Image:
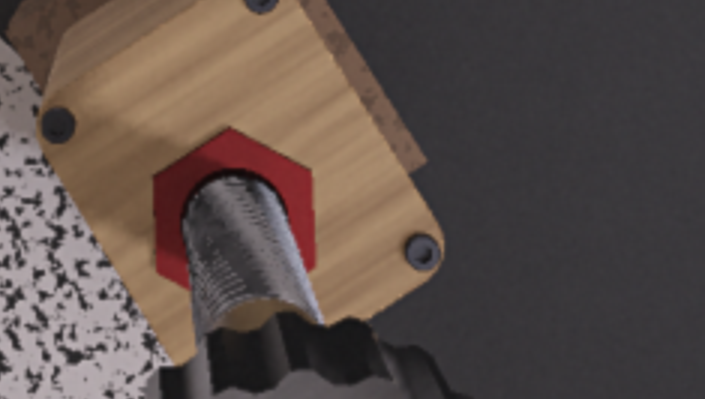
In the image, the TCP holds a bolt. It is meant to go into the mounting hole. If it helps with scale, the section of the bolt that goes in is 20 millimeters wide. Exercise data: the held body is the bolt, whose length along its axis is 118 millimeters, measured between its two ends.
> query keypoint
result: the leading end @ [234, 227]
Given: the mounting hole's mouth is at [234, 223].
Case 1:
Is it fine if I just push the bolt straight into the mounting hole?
Yes. It's lined up and straight, so push it straight in.
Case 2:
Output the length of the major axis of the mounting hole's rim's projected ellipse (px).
111 px
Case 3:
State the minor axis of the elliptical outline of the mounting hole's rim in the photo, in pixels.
108 px
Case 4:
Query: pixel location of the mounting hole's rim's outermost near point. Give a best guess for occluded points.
[222, 168]
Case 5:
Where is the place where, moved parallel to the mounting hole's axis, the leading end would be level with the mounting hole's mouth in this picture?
[234, 224]
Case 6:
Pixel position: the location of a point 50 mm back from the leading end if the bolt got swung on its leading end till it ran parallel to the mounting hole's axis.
[259, 335]
